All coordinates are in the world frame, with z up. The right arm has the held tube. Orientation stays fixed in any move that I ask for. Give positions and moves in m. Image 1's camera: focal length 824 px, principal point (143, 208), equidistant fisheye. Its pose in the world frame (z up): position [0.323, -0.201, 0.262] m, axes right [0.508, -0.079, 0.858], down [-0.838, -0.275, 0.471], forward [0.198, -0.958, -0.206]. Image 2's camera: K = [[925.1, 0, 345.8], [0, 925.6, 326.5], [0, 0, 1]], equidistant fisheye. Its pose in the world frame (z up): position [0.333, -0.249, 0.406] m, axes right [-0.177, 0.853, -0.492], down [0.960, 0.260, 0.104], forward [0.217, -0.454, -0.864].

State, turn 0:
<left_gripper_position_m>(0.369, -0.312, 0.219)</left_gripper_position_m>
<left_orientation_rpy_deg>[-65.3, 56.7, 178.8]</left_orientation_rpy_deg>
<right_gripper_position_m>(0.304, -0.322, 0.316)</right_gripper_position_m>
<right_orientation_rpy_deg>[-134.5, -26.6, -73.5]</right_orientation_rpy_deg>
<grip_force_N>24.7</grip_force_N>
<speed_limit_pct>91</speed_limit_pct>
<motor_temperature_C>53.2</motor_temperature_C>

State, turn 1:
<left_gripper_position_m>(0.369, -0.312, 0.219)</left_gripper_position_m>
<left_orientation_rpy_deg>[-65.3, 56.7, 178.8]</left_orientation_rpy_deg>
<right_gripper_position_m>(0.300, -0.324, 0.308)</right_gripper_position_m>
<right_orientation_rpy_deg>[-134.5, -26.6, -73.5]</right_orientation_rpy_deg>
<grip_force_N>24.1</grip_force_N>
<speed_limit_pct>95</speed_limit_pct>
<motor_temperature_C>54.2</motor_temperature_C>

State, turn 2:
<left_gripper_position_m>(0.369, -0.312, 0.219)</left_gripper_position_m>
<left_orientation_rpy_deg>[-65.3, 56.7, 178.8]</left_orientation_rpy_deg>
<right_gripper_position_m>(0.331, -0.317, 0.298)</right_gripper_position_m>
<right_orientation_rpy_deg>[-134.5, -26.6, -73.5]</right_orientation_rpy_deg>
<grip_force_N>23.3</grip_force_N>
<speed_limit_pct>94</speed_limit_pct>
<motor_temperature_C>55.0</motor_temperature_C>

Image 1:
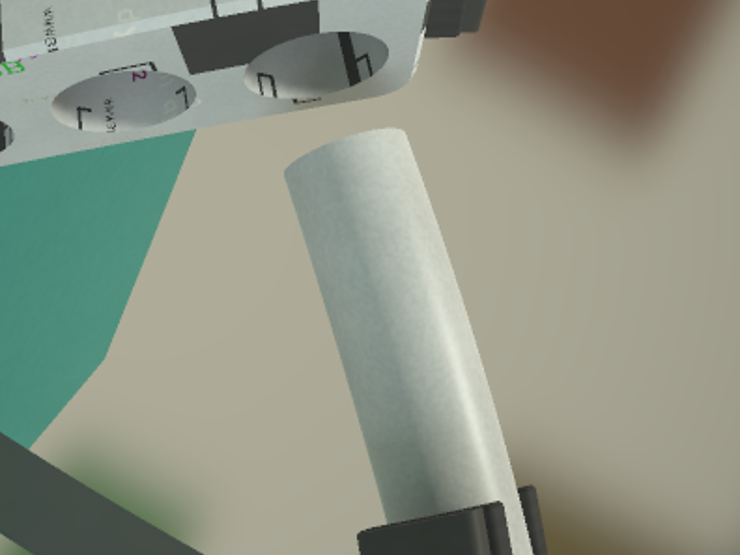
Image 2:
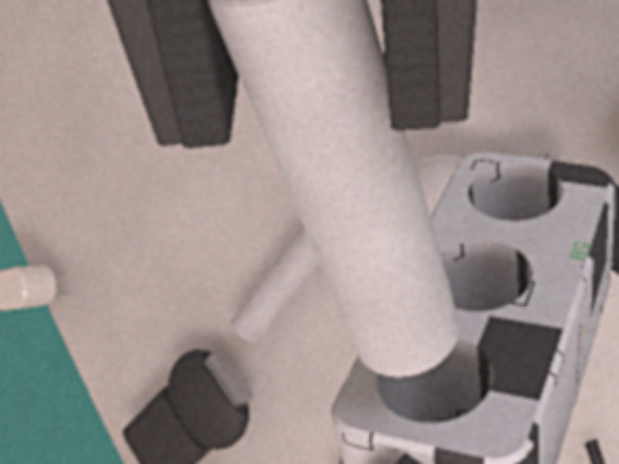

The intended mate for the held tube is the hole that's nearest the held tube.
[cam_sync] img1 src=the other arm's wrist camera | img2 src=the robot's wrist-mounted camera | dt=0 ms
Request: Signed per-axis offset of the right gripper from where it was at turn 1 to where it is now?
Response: (0.031, 0.007, -0.010)

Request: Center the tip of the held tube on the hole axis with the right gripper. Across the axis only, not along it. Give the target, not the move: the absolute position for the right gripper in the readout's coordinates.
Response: (0.330, -0.314, 0.296)
